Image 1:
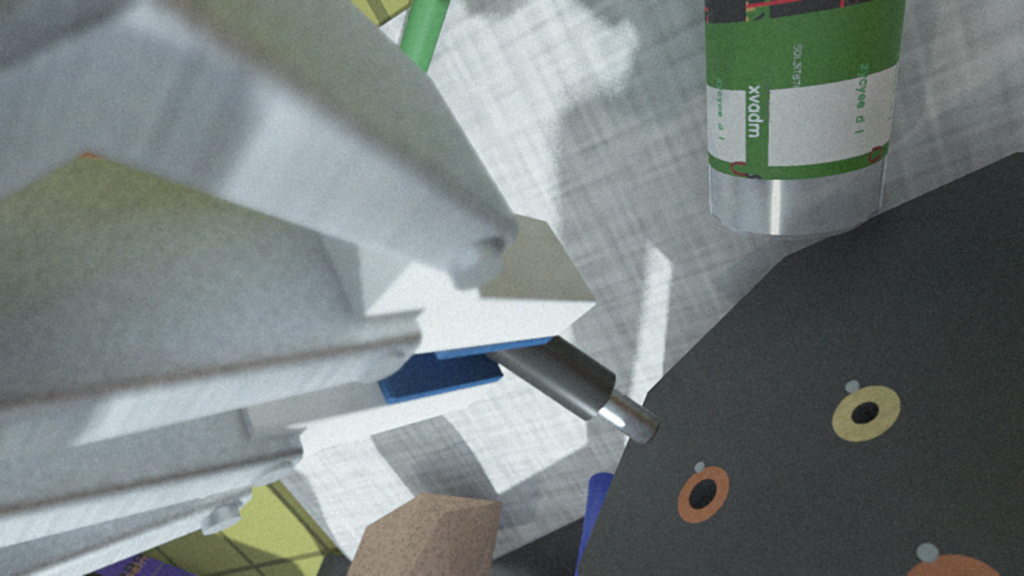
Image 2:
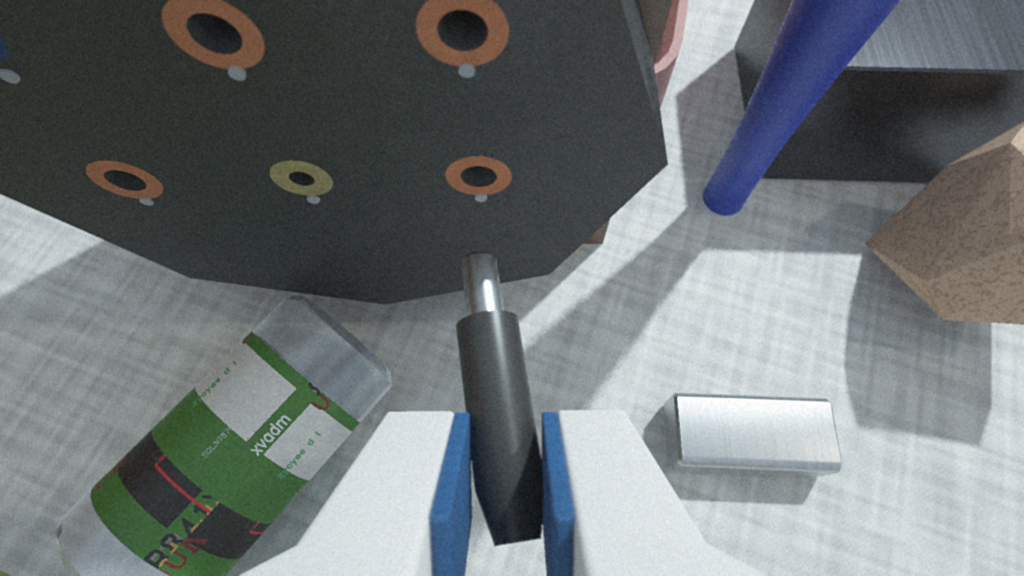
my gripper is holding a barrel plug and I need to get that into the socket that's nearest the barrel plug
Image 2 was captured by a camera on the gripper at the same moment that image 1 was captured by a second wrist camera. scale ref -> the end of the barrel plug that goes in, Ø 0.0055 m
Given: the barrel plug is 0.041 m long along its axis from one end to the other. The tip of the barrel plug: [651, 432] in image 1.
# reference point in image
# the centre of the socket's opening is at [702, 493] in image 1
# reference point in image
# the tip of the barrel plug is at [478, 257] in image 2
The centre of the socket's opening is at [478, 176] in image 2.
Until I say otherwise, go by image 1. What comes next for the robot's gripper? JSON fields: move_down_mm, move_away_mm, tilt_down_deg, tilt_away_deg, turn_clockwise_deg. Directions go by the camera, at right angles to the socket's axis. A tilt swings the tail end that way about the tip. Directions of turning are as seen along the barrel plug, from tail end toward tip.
{"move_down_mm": 2.1, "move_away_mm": -3.0, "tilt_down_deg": -7, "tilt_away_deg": -4, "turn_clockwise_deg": 0}
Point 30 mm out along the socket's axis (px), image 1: [572, 380]
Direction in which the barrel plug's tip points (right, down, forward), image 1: [0.82, 0.56, 0.10]
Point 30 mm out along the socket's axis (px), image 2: [474, 358]
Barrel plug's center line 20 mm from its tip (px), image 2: [495, 381]
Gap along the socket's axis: 12 mm
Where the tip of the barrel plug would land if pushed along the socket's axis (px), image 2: [479, 189]
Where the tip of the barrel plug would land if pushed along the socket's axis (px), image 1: [702, 476]
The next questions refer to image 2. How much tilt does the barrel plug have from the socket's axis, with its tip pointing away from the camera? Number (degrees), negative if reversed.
1
